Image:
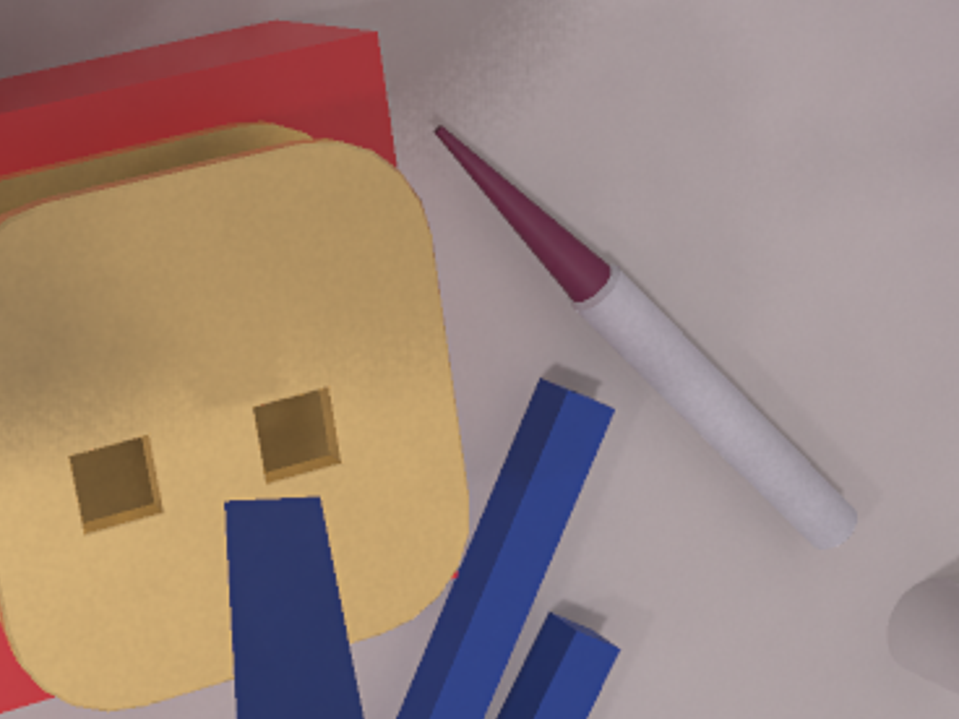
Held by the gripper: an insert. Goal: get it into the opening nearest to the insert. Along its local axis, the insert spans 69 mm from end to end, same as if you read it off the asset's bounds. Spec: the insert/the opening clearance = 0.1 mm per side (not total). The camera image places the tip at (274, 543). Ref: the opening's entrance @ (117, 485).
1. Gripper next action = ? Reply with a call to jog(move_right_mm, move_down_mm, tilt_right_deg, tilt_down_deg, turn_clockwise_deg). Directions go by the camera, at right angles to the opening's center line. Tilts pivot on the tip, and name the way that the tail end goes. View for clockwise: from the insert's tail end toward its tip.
jog(-5.1, 3.2, 17, -4, -7)

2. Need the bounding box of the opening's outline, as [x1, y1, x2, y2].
[69, 435, 163, 534]

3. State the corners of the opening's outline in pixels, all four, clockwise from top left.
(69, 456), (149, 435), (163, 512), (85, 534)

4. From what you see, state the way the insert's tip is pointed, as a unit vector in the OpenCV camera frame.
[0.01, -0.28, 0.96]

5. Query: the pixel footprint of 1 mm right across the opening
9.8

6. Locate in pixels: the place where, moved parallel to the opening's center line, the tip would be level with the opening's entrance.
(167, 450)
